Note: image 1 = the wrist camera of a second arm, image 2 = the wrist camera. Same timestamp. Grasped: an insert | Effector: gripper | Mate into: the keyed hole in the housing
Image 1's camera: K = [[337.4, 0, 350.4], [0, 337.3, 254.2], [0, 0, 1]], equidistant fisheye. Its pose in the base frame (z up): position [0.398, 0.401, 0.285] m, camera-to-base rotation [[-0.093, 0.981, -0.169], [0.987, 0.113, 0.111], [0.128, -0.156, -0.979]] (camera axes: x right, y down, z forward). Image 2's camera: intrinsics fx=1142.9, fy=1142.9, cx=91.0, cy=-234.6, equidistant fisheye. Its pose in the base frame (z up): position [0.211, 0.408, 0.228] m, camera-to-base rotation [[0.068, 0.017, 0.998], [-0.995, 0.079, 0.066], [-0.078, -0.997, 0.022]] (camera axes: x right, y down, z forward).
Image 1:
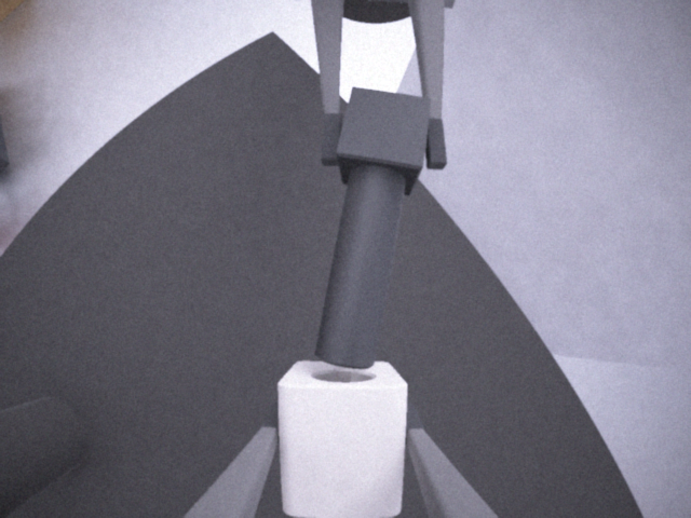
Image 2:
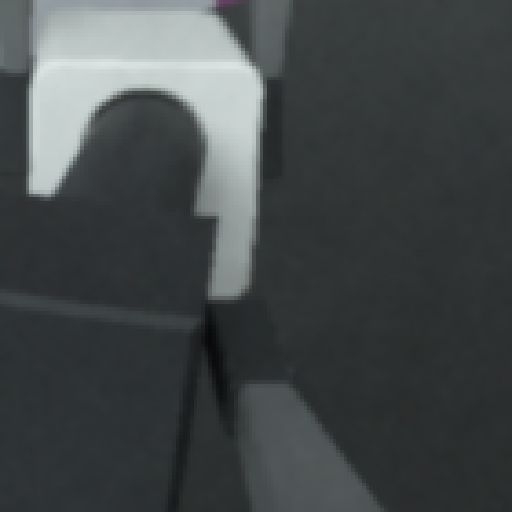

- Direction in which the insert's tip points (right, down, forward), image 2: [0.16, 0.05, 0.99]
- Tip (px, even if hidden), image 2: (146, 152)
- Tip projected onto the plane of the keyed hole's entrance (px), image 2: (144, 144)
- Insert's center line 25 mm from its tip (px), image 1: (356, 296)
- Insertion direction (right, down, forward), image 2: [-0.02, 0.02, 1.00]
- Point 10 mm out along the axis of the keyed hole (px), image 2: (147, 164)

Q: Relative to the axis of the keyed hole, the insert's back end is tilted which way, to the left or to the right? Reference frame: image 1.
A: Right

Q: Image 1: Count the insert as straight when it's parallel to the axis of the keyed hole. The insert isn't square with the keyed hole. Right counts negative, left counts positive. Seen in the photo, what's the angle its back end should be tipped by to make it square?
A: 10°
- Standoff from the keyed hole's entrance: 5 mm

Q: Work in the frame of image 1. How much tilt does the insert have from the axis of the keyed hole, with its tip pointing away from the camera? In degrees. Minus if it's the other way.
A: 1
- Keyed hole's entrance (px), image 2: (144, 147)
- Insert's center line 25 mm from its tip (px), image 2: (129, 195)
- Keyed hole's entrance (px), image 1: (343, 375)
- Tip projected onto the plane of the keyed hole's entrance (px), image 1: (343, 376)
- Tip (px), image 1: (343, 362)

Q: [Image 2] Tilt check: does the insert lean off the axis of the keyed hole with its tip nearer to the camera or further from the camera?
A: Further

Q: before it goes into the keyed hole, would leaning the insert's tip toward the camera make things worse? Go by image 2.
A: no
